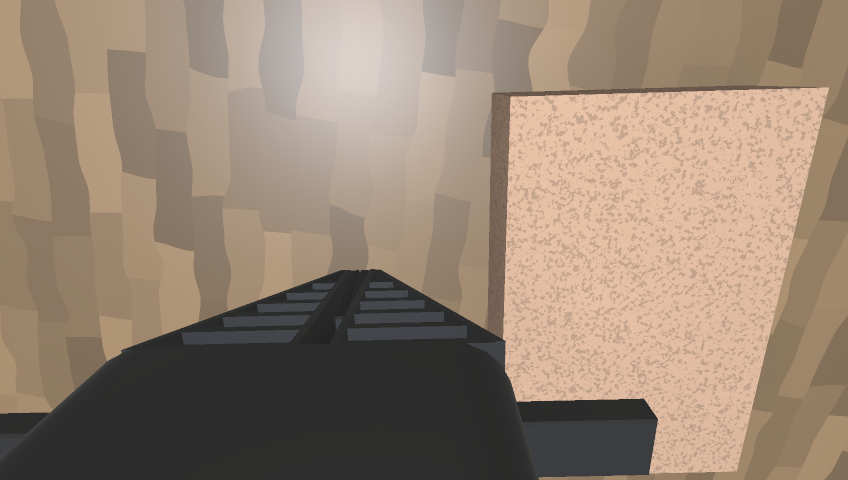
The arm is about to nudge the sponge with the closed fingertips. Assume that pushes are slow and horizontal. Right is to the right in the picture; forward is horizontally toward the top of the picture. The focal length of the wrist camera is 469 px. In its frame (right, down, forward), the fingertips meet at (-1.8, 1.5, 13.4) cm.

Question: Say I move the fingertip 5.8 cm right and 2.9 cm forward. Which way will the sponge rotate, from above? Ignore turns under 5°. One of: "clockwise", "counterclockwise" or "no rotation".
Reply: clockwise

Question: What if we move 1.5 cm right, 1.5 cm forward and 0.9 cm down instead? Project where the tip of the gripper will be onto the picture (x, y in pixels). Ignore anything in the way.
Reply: (414, 233)

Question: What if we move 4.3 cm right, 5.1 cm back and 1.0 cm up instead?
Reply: (507, 461)

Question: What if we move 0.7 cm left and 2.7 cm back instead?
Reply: (342, 373)

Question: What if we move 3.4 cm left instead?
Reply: (243, 292)

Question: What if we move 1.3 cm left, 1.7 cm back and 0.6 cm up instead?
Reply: (316, 358)
